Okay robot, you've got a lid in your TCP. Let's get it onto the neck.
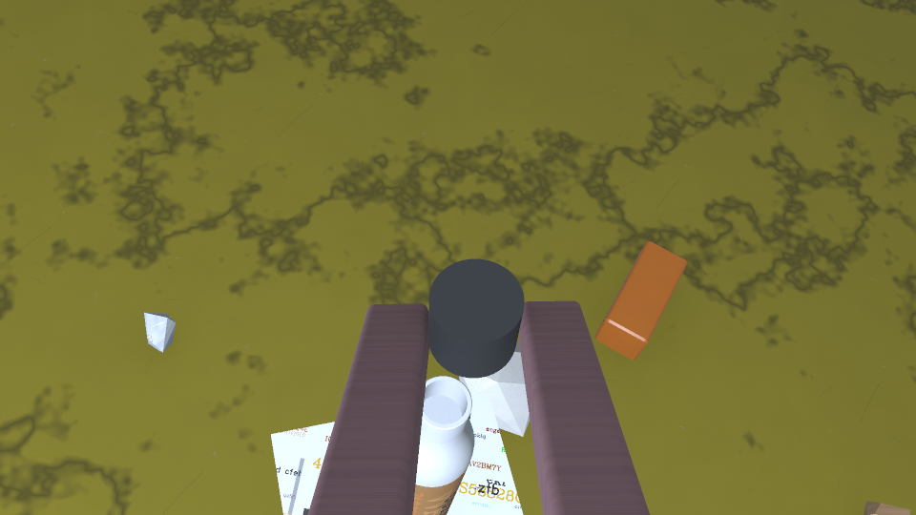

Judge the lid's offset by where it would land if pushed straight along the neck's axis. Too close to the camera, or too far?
Too far.

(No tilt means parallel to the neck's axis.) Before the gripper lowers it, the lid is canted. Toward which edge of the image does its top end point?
Left

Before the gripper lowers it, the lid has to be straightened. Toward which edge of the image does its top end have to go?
Right

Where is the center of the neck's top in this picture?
(444, 401)

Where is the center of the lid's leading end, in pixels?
(472, 338)

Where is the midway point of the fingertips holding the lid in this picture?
(474, 326)

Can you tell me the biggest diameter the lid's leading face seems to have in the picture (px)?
88

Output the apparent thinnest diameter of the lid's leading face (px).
79

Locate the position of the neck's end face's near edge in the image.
(435, 427)

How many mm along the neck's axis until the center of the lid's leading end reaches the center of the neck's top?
37.0 mm

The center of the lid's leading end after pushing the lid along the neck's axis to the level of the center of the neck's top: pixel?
(451, 401)
